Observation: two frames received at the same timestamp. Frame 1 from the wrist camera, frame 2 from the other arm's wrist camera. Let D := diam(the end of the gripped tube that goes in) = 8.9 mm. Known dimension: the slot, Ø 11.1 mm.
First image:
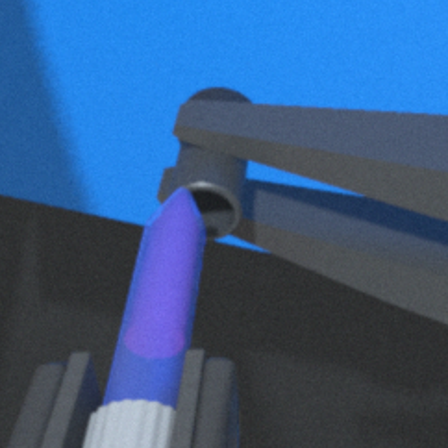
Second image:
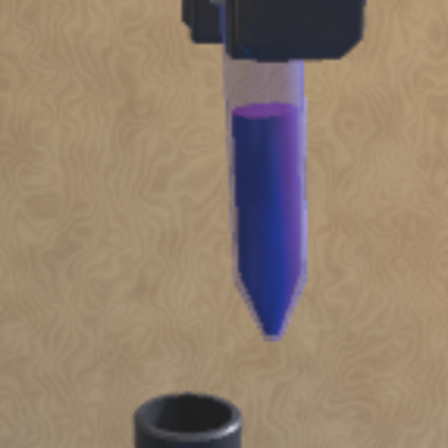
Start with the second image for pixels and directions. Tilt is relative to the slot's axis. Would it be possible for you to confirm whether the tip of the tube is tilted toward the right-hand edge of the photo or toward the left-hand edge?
It is tilted toward the right-hand edge.

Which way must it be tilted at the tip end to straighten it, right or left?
left

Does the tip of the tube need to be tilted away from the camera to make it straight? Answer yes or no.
no

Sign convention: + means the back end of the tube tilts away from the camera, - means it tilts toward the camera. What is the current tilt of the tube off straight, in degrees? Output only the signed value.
-2

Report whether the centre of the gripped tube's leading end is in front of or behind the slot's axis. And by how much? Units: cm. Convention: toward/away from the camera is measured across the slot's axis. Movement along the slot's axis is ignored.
0.51 cm behind

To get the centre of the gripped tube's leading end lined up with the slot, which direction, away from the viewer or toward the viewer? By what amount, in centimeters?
0.51 cm toward
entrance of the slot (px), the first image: [203, 214]
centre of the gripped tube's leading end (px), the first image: [182, 193]
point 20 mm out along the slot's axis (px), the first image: [188, 298]
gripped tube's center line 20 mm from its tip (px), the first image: [164, 291]
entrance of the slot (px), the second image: [187, 413]
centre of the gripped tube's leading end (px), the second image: [272, 338]
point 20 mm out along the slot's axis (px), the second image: [187, 258]
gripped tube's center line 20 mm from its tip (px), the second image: [267, 180]
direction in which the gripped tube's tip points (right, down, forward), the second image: [0.06, 0.88, 0.46]
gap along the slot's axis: 0.81 cm
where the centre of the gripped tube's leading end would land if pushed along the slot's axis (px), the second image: [270, 397]
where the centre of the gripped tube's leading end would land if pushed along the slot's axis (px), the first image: [189, 162]

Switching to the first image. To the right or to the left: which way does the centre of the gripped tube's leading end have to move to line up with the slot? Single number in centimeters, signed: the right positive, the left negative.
0.40

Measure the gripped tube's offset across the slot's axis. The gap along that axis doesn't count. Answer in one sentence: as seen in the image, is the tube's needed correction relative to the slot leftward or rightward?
Its needed correction is rightward.
